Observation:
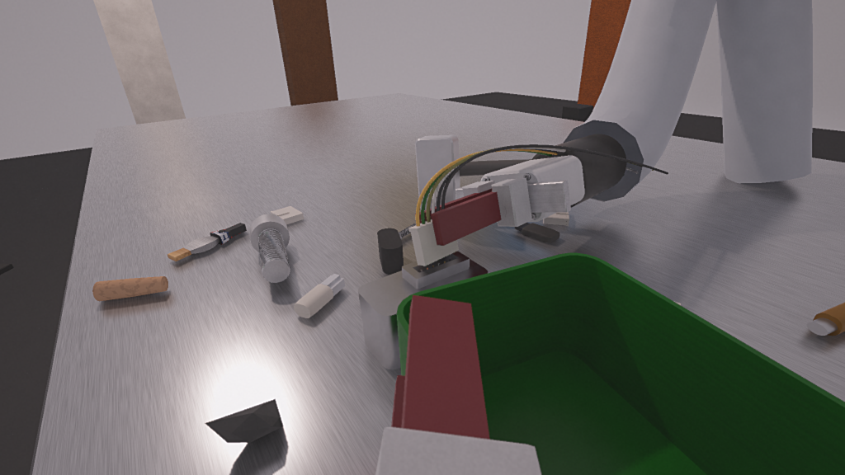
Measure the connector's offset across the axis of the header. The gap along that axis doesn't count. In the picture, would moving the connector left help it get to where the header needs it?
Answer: Yes

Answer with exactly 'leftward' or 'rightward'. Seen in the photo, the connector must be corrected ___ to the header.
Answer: leftward

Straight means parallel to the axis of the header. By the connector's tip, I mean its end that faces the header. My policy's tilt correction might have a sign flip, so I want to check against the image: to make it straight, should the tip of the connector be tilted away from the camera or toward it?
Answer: The tip should be tilted away from the camera.

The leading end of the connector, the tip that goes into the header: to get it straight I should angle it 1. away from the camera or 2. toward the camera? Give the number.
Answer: 1

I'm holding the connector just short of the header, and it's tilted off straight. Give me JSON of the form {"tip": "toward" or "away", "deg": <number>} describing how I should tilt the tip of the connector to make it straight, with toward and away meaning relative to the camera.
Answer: {"tip": "away", "deg": 13}

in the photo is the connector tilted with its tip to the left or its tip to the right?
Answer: right

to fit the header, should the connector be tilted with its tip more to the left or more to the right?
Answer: left

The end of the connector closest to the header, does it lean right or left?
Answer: It leans right.
